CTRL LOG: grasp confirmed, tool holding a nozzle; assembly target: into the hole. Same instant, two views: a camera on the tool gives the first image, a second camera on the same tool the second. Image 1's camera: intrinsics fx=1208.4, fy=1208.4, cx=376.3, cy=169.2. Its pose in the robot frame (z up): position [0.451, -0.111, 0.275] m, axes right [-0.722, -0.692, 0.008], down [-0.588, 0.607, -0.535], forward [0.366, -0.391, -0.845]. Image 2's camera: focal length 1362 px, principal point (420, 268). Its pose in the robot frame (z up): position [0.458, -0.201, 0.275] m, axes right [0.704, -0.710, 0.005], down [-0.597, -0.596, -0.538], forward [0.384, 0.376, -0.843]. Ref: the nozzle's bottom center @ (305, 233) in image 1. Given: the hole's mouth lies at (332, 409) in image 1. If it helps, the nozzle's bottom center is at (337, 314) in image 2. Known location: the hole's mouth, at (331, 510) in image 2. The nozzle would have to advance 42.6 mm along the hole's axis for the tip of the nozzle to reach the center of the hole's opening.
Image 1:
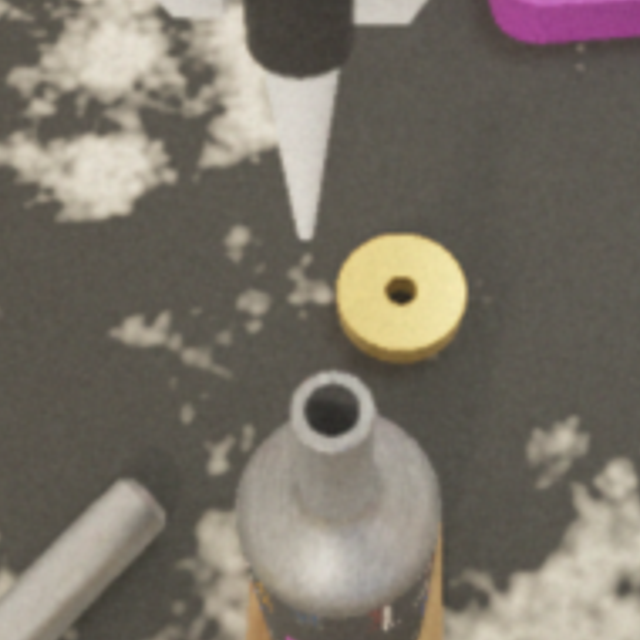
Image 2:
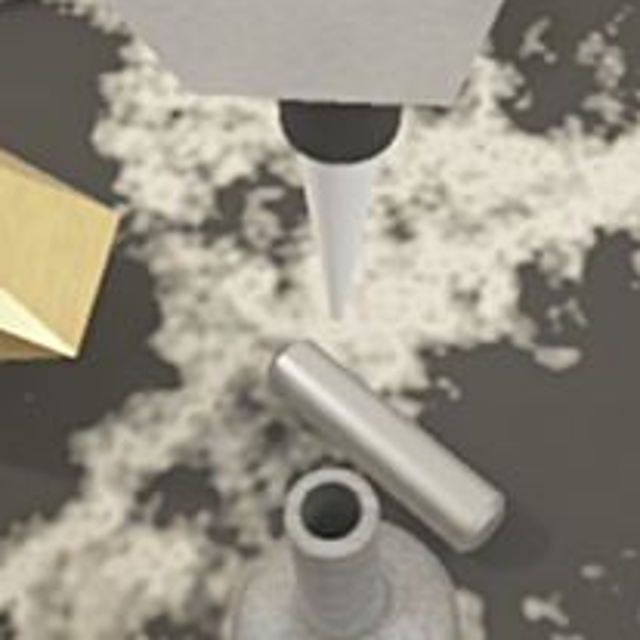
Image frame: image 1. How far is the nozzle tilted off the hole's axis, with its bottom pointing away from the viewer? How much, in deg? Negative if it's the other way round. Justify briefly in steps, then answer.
If it were straight, the nozzle would be seen about 29° from end-on
It's seen about 32° from end-on
Its upper end leans 32 - 29 = 3° away from the viewer, so its bottom points toward the viewer
=> -3
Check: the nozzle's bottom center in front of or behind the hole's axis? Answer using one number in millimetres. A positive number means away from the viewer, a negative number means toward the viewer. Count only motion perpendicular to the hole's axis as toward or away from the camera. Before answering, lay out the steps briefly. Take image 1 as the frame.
Image 1: bottom at (305, 233), hole at (332, 409)
Image 2: bottom at (337, 314), hole at (331, 510)
Let g be the gap along the axis, d the offset away from image 1's camera, and s the offset to the right in image 1
s ≈ -1.5 mm
In image 1 it looks 18.0 mm out along the axis: 0.36 g + 0.93 d + 0.01 s = 18.0
In image 2 it looks 17.7 mm out along the axis: 0.39 g - 0.07 d - 0.92 s = 17.7
Solving: g = 42.4 mm, d = 3.0 mm
=> 3.0
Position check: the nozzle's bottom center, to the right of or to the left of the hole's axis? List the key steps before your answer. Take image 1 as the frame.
Bottom at (305, 233), hole at (332, 409)
Gap along the axis ≈ 42.6 mm
Pushed straight in, it lands at (319, 390)
Its miss has a component of 11.7 px to the left
Scale that way ≈ 7.56 px/mm
Offset = 11.7 / 7.56 = 1.5 mm
=> left
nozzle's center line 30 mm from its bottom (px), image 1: (300, 40)
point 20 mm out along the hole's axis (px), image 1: (328, 347)
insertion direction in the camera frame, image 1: [-0.01, 0.54, 0.84]
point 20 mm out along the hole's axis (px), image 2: (321, 437)
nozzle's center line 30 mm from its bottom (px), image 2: (340, 117)
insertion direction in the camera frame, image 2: [0.00, 0.54, 0.84]
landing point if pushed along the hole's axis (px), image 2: (354, 497)
